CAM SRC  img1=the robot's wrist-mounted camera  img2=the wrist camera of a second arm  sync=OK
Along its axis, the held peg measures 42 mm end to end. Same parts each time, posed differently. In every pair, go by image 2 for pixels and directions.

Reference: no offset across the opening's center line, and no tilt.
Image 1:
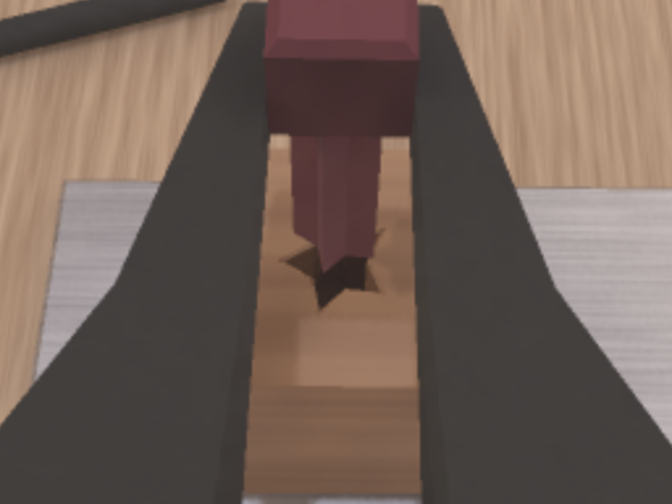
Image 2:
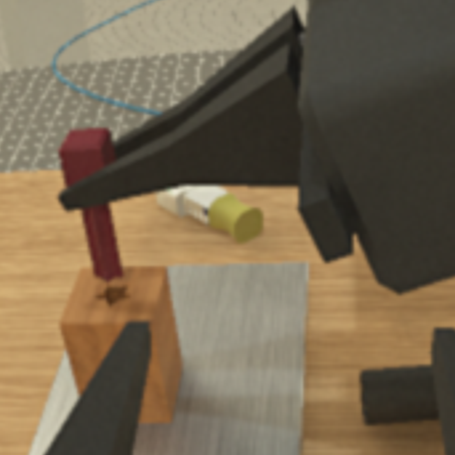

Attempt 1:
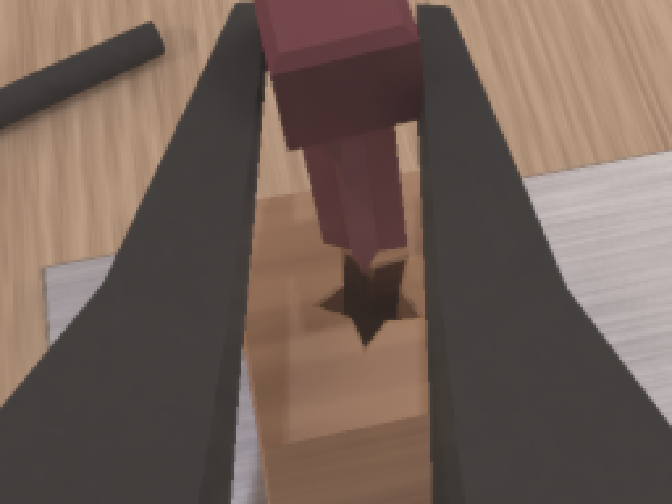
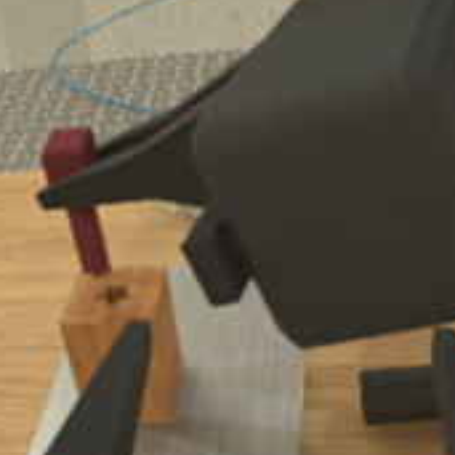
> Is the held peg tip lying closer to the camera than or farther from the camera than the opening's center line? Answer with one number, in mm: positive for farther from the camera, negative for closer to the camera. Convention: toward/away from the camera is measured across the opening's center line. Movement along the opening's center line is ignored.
1

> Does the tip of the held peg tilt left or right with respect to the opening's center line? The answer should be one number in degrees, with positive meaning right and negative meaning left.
2
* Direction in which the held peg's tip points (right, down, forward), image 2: [0.04, 0.76, 0.65]

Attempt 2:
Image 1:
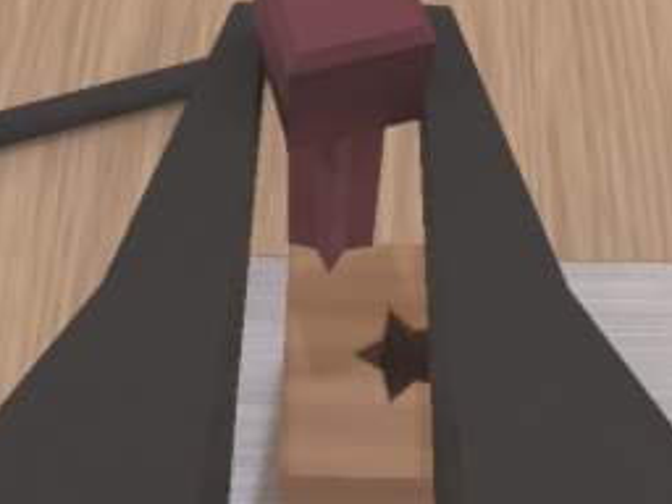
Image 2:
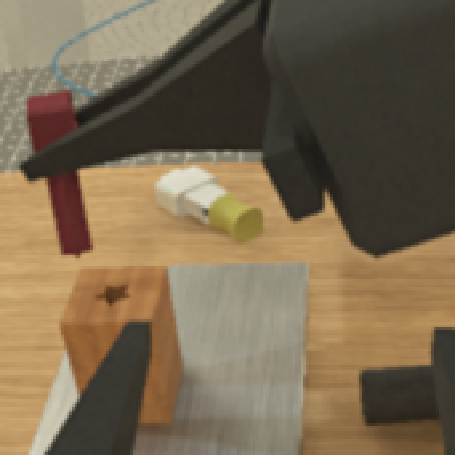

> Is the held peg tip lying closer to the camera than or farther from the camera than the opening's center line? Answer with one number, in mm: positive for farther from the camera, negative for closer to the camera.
-6

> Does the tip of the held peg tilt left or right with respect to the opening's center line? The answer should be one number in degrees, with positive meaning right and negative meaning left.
-1
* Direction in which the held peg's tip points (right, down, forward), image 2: [0.03, 0.83, 0.56]
